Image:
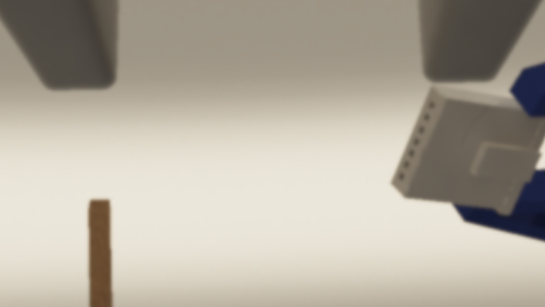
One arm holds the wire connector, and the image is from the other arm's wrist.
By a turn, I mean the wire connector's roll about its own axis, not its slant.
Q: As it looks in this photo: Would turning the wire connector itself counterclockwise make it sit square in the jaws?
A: no
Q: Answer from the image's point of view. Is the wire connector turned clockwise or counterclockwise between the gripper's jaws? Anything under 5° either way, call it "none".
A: counterclockwise
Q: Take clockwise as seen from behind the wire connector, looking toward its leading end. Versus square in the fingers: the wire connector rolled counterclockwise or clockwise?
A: clockwise
